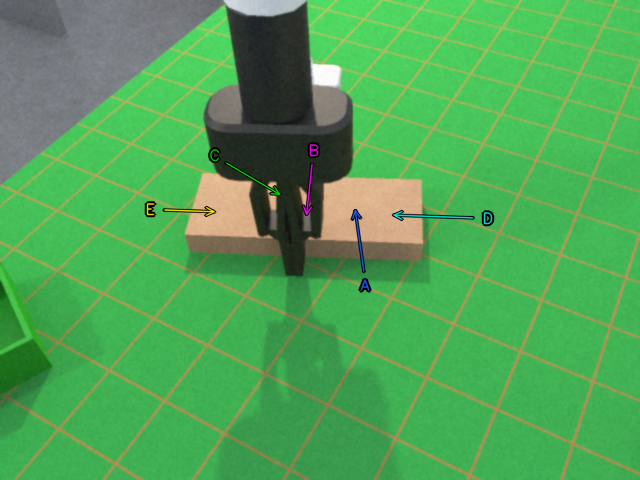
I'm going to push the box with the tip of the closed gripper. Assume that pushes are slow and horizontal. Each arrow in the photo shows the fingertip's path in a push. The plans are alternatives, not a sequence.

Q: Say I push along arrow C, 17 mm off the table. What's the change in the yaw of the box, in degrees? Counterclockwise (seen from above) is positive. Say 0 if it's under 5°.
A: 12

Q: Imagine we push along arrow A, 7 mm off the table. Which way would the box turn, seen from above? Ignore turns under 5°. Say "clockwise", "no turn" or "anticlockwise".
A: anticlockwise
